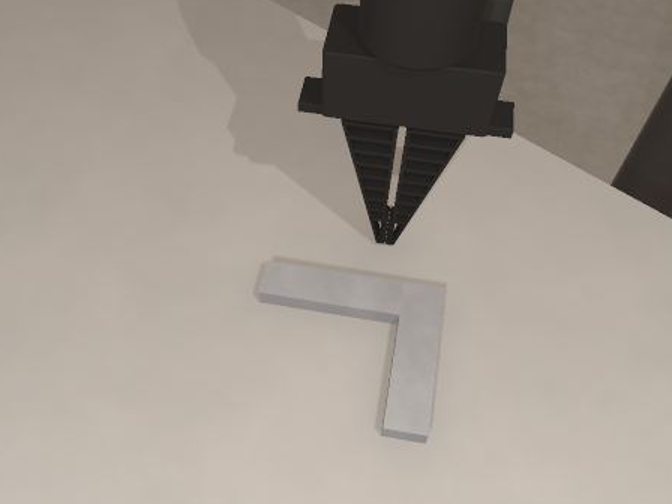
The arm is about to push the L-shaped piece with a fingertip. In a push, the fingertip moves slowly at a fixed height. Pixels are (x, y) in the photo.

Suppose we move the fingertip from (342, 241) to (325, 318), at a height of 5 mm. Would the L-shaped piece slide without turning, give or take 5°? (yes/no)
no

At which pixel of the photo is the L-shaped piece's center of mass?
(374, 326)
